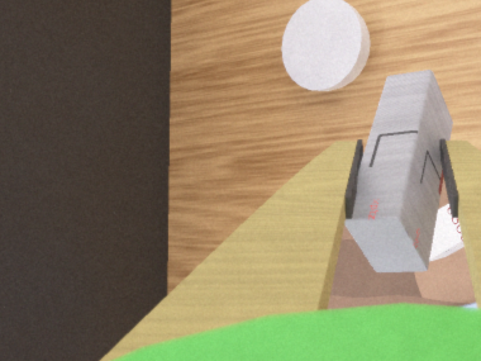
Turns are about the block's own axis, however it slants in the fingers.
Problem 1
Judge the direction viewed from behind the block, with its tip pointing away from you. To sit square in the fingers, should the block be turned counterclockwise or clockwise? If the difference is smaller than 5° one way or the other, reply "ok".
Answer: clockwise
